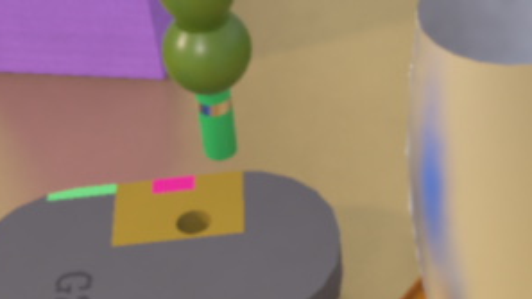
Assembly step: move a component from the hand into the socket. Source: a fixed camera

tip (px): (220, 150)
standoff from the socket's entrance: 19.9 mm
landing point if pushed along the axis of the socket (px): (236, 241)
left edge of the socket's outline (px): (176, 225)
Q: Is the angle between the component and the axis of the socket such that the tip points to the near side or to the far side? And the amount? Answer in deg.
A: 0 degrees
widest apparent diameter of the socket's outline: 36 px
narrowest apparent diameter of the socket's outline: 23 px
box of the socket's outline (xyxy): [176, 210, 211, 234]
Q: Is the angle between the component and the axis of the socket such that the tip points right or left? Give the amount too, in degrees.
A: 1 degree left
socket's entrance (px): (193, 222)
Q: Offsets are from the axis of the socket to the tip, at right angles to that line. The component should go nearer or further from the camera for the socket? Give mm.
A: Further, 7.2 mm.
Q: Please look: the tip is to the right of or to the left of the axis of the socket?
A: right
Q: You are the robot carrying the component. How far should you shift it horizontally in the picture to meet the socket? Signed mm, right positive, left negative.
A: -6.8 mm
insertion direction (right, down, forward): [0.14, 0.61, 0.78]
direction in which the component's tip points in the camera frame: [0.12, 0.62, 0.78]
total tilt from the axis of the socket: 1 degree
